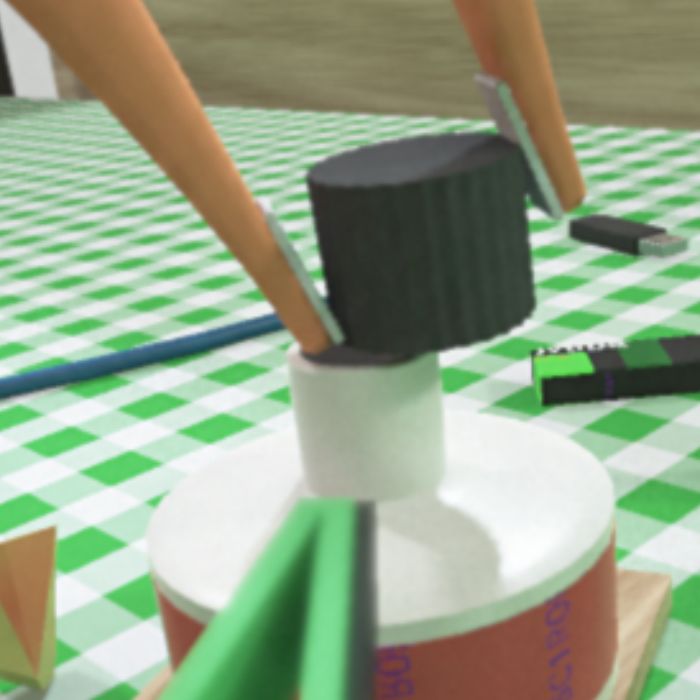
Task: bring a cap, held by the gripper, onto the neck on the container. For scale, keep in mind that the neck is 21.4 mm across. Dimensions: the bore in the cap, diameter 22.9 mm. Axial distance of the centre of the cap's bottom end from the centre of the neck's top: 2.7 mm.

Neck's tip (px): (361, 344)
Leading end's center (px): (434, 316)
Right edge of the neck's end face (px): (434, 337)
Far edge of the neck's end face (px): (361, 322)
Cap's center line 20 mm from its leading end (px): (414, 173)
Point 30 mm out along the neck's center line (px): (336, 124)
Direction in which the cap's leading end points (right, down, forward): [0.14, 0.89, 0.43]
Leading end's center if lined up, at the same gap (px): (359, 325)
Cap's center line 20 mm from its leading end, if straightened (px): (421, 171)
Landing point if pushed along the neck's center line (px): (435, 335)
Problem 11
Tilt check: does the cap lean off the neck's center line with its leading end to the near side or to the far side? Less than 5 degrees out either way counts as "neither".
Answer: neither
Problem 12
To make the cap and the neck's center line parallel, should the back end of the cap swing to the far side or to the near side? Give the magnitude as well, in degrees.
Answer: Far side, 2 degrees
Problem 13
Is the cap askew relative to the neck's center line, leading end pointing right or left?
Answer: Right
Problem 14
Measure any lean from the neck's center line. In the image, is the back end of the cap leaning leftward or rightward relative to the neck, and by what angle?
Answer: Leftward, 3°
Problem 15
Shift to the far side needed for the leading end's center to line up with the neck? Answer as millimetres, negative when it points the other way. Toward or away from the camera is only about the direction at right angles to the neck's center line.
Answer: -0.8
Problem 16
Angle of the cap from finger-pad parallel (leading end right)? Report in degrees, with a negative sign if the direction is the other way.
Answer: -19
